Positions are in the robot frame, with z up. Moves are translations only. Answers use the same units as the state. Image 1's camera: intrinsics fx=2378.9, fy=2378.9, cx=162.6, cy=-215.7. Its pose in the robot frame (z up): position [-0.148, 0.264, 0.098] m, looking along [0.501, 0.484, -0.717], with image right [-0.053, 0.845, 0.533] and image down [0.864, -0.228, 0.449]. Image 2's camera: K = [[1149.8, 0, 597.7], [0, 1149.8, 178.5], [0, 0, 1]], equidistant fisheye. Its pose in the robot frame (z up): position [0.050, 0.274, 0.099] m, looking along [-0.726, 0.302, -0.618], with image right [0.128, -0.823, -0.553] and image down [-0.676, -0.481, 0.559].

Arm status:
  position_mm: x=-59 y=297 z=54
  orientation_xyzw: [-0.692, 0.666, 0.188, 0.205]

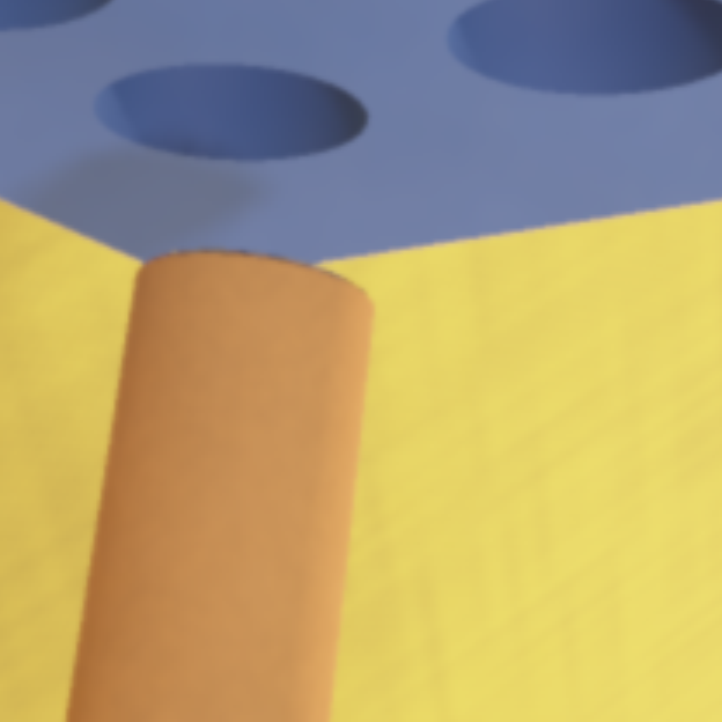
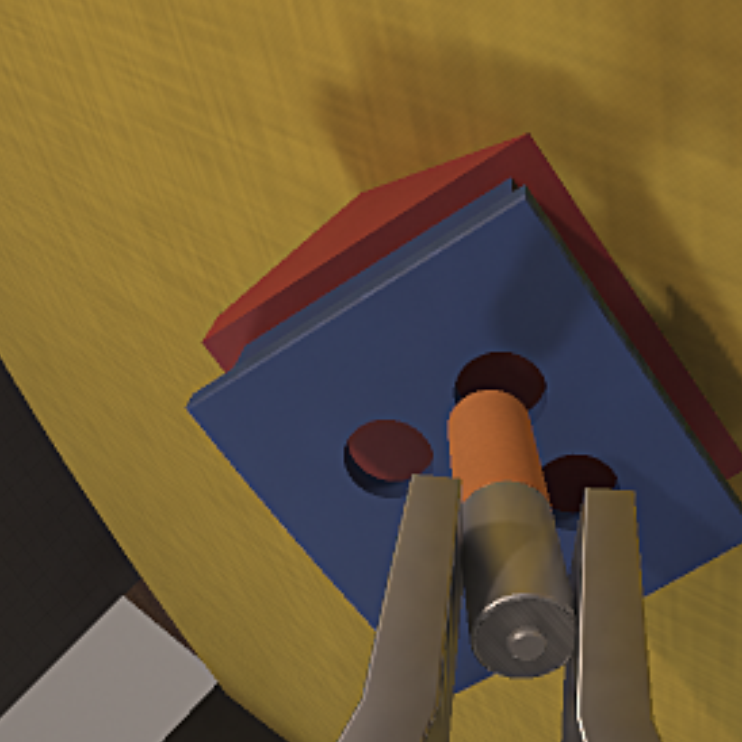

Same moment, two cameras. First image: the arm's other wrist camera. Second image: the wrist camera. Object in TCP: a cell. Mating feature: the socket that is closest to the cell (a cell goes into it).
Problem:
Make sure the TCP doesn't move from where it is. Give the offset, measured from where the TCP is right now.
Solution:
x=0 y=0 z=0
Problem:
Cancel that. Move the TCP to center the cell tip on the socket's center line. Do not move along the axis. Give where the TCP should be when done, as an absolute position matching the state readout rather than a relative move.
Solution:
x=-58 y=296 z=53
